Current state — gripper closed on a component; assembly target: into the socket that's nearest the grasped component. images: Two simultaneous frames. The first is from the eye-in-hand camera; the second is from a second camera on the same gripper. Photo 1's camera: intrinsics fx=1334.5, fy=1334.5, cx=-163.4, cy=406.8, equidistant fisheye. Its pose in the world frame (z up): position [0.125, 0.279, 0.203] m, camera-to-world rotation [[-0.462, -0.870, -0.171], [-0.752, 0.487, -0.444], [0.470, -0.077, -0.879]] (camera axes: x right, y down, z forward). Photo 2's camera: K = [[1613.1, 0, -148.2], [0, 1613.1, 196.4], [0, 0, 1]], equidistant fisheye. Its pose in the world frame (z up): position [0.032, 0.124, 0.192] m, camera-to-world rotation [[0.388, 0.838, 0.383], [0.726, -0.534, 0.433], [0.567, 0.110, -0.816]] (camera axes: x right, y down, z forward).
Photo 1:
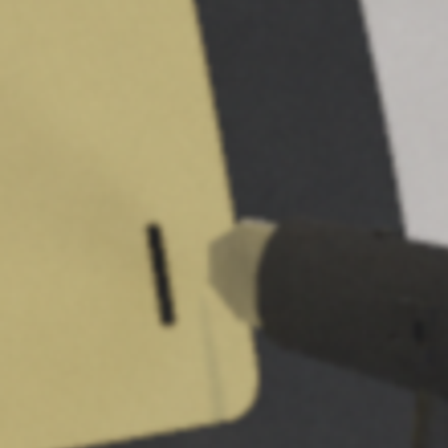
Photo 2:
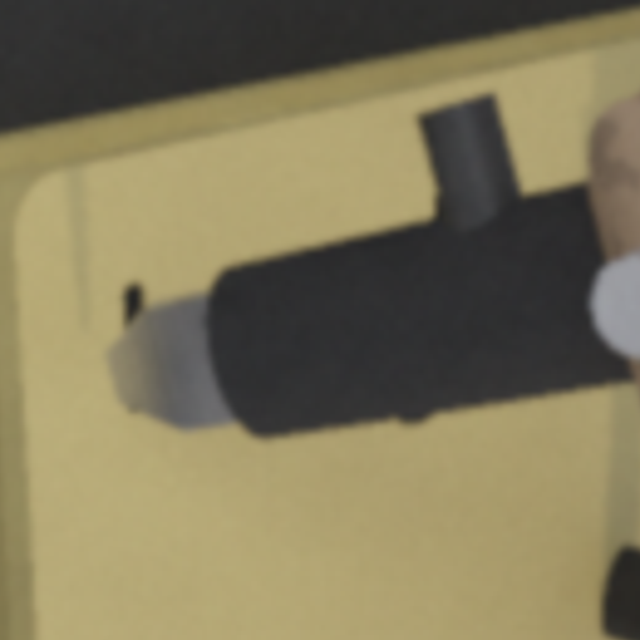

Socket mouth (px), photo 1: (161, 274)
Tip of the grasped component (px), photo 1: (210, 262)
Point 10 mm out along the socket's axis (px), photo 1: (229, 258)
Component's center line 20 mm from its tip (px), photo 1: (340, 295)
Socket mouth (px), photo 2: (135, 348)
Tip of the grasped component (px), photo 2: (113, 377)
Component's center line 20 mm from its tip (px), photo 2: (326, 337)
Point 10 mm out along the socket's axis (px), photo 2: (227, 372)
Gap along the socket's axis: 3 mm
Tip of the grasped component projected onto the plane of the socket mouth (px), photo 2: (91, 370)
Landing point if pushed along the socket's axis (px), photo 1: (193, 266)
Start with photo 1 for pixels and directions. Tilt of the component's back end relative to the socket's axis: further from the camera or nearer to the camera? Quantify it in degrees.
10 degrees nearer
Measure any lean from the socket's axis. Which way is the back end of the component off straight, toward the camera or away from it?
Toward the camera, by 10°.
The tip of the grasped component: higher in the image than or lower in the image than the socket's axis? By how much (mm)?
0 mm
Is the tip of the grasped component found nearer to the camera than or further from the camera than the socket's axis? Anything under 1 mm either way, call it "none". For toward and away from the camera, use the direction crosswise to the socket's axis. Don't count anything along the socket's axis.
Further
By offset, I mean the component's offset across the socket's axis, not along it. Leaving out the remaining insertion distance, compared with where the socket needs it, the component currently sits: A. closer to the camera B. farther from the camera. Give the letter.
B
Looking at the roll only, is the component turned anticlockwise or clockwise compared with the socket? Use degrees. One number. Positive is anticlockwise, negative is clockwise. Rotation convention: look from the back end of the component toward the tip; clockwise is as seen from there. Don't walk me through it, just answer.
0
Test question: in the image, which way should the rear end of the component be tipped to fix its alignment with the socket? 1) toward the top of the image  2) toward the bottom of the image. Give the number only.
1
